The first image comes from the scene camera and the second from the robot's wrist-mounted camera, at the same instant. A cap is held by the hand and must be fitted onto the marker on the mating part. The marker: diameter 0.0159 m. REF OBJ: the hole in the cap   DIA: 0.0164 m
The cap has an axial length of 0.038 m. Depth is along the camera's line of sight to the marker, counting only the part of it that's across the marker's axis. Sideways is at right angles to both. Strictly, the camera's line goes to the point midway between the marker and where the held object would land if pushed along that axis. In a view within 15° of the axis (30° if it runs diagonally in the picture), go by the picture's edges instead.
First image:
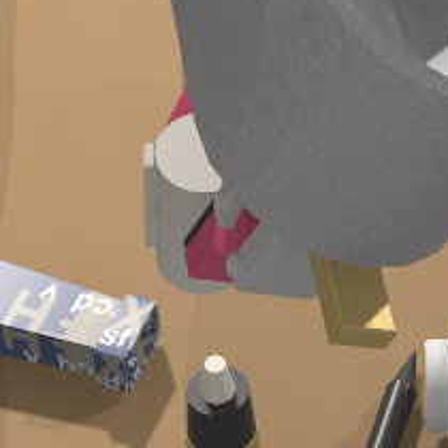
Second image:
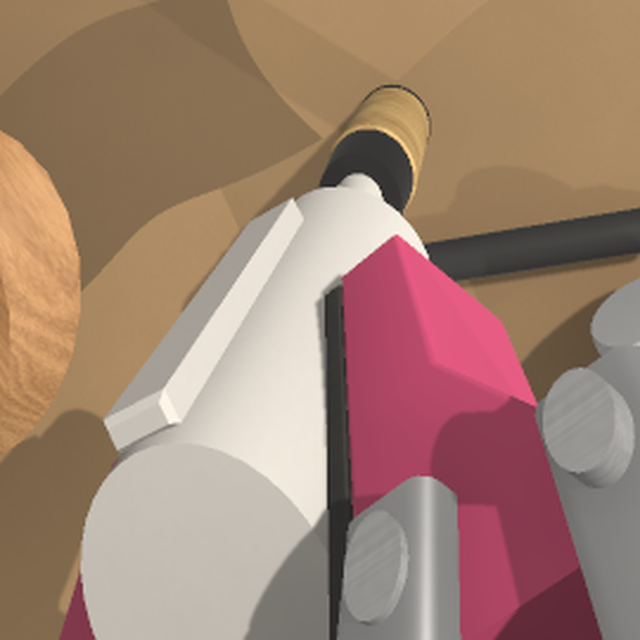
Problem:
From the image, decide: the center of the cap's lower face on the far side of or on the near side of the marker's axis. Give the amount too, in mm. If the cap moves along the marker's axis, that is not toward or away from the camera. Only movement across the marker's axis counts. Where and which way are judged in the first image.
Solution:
6.3 mm to the far side
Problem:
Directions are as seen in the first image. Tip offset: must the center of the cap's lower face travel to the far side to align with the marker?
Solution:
no
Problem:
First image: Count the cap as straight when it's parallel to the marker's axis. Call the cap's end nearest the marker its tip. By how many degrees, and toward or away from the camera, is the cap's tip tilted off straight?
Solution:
9 degrees, away from the camera.
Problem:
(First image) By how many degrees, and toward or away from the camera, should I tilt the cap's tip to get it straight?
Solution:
9 degrees, toward the camera.
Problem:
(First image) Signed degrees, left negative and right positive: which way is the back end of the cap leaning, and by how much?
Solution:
+4°
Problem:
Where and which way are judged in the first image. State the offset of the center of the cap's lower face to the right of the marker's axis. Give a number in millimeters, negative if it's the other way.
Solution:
-0.4
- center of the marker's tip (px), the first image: x=215, y=363
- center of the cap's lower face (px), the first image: x=202, y=256
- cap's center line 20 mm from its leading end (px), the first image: x=203, y=203
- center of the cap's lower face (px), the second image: x=349, y=274
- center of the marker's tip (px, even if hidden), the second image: x=350, y=219
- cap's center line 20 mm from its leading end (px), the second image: x=295, y=401
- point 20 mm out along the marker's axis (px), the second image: x=324, y=275
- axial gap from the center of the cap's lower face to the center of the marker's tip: 28.7 mm
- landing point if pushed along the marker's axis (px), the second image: x=380, y=193
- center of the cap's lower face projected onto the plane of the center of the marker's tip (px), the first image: x=211, y=342
